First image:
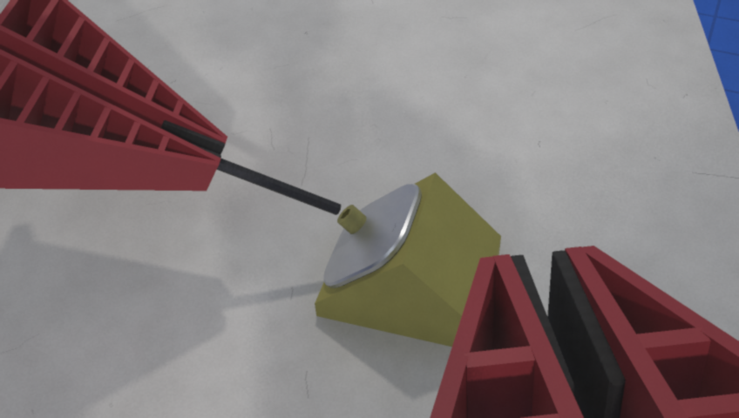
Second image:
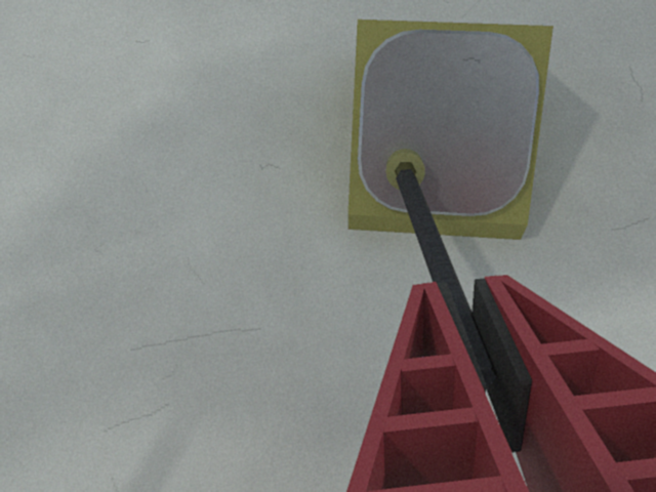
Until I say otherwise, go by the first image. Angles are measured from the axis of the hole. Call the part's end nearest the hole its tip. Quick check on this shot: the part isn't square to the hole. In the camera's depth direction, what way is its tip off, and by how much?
Toward the camera, 6°

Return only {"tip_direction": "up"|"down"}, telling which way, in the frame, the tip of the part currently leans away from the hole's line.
{"tip_direction": "up"}
